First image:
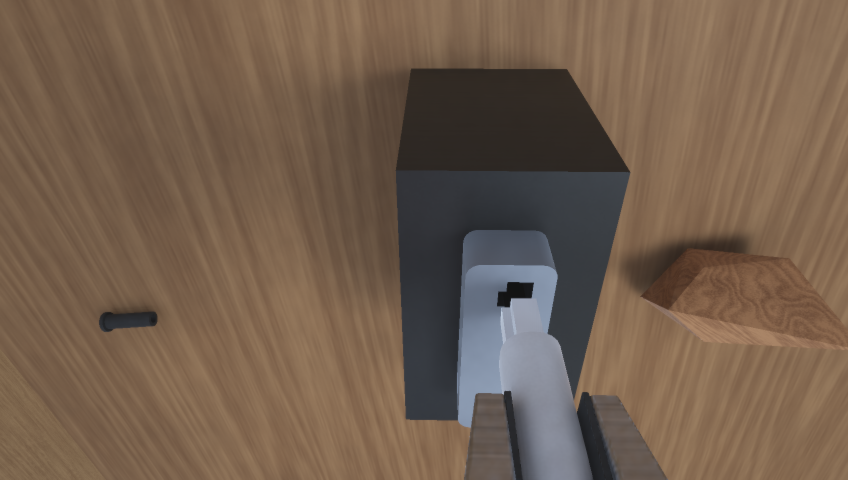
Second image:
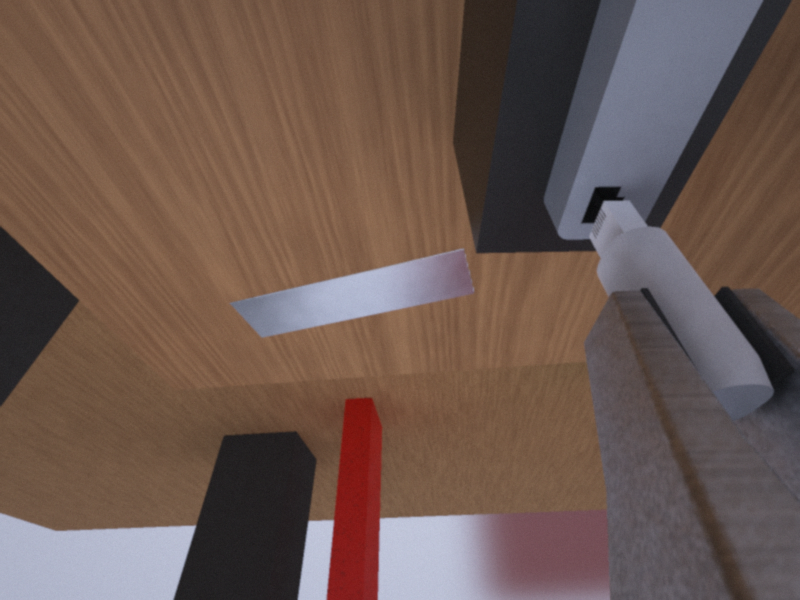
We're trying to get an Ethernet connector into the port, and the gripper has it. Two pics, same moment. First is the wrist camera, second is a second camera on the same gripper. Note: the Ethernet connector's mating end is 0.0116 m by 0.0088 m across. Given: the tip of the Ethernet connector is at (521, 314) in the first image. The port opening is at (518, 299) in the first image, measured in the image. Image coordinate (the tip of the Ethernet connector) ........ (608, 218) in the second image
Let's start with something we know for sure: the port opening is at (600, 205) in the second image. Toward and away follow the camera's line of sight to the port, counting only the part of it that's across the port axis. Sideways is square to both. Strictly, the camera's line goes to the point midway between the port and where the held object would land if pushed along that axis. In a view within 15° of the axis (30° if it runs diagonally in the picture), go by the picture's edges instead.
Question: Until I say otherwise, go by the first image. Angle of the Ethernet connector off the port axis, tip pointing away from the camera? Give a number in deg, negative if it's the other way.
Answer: 0

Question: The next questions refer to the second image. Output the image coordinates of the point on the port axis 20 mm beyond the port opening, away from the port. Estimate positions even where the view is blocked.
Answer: (628, 252)

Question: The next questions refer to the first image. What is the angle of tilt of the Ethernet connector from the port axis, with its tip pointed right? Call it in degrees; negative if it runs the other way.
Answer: 0

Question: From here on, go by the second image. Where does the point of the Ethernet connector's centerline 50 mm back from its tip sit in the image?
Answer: (706, 379)

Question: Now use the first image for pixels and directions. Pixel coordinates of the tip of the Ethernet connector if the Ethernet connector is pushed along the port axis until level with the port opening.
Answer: (518, 299)

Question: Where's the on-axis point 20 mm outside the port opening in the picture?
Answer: (528, 353)

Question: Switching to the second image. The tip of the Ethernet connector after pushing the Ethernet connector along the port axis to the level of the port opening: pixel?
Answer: (600, 205)

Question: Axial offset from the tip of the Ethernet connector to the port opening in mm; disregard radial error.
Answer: 6.1 mm

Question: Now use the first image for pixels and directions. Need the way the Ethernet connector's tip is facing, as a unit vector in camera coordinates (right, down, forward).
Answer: [0.02, -0.58, 0.82]

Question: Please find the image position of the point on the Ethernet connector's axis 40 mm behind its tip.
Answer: (545, 447)
